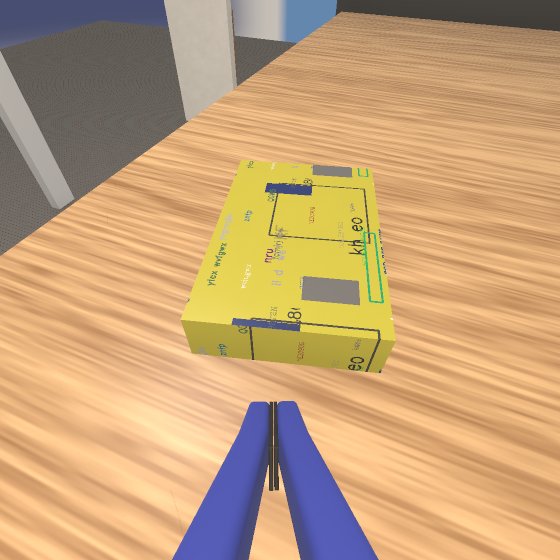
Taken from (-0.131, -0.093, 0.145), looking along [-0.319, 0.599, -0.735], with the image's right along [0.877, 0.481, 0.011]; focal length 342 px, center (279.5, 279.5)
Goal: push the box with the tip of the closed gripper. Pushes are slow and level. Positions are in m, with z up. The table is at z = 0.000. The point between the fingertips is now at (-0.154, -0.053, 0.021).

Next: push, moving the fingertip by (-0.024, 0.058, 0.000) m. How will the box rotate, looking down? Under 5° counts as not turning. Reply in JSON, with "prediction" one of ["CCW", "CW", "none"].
{"prediction": "none"}

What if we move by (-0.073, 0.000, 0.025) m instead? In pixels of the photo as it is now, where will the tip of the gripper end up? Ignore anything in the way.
(103, 297)

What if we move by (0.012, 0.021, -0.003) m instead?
(325, 389)

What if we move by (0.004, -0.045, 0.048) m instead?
(164, 554)
